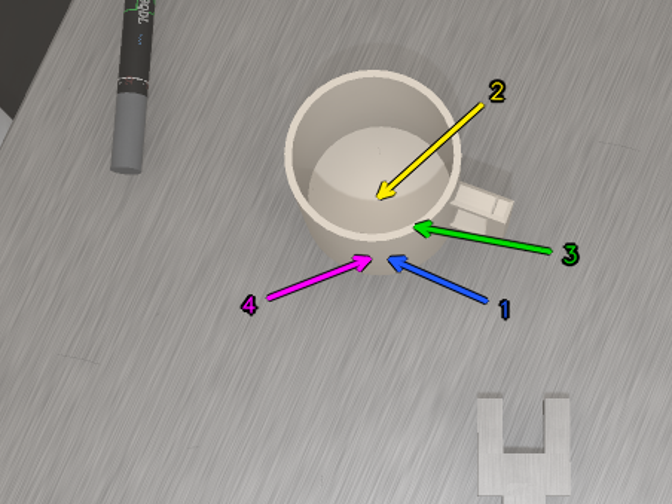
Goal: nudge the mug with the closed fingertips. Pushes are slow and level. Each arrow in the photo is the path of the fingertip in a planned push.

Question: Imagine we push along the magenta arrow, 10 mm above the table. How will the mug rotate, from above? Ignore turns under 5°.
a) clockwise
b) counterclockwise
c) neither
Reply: b
